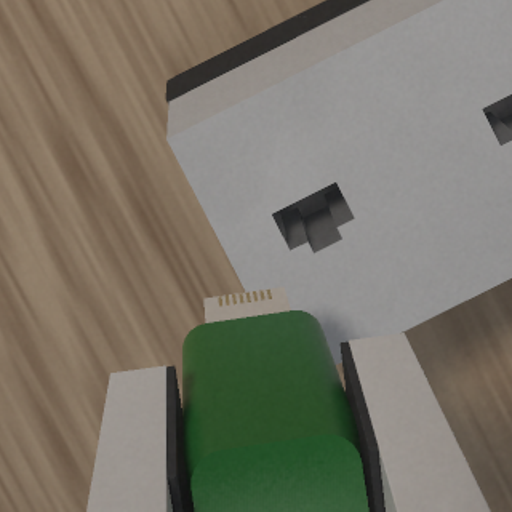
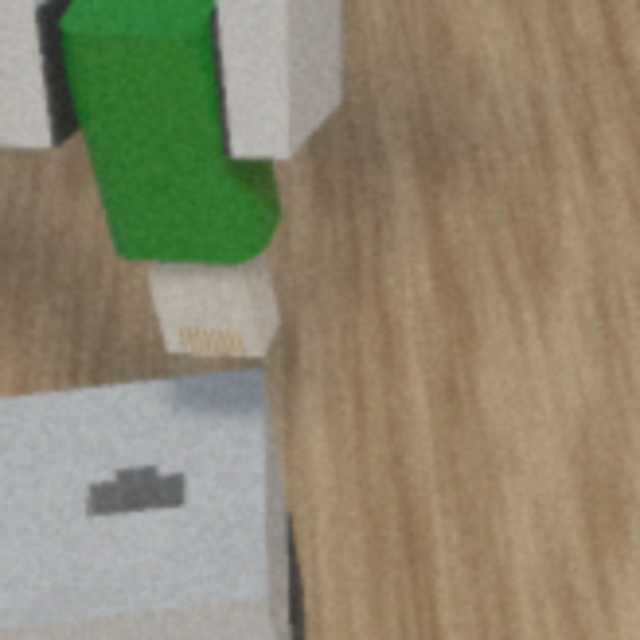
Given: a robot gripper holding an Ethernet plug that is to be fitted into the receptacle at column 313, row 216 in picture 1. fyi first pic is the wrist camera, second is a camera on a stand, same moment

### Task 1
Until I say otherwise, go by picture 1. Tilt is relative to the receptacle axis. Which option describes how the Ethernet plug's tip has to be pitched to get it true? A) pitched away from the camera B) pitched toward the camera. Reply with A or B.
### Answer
B
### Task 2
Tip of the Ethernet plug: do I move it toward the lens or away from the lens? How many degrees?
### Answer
Toward the lens, 5°
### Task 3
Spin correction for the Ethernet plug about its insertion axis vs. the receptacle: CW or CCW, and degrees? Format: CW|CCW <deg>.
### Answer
CCW 19
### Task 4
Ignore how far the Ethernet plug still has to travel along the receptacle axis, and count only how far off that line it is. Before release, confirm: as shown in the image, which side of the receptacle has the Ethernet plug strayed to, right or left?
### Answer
Left
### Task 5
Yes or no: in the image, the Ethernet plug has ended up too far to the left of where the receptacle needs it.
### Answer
Yes
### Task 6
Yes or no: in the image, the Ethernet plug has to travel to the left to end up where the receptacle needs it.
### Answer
No
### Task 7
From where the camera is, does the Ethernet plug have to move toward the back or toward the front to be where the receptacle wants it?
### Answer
front
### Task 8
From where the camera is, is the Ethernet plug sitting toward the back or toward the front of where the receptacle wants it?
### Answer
back
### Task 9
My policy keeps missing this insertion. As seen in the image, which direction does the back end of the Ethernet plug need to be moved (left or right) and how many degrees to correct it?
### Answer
Left, 2 degrees
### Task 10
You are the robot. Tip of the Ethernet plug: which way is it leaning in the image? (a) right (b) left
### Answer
b
